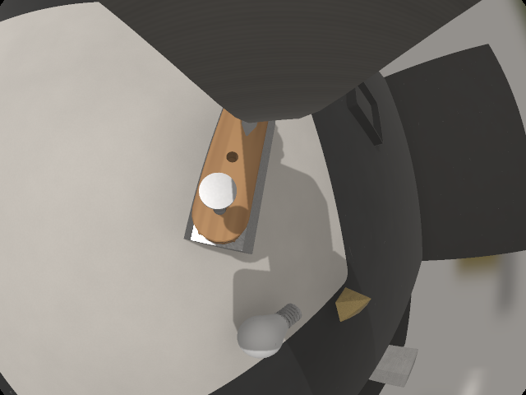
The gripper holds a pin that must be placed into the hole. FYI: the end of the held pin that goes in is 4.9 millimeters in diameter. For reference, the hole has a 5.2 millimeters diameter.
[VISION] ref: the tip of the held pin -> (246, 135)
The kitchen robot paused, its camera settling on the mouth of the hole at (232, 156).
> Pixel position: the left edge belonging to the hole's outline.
(226, 156)
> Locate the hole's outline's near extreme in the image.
(231, 162)
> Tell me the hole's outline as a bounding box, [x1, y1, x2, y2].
[226, 151, 238, 162]
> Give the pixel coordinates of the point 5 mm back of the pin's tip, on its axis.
(248, 127)
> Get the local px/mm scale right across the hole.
2.4
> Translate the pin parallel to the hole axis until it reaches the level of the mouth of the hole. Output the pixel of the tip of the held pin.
(242, 156)
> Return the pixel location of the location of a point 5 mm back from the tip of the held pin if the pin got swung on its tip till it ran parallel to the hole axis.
(248, 126)
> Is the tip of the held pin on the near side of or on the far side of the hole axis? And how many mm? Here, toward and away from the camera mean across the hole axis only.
0.7 mm to the far side
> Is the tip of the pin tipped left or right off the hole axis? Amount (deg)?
0 deg
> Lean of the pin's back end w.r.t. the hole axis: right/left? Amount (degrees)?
0 deg
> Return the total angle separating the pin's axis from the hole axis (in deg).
2
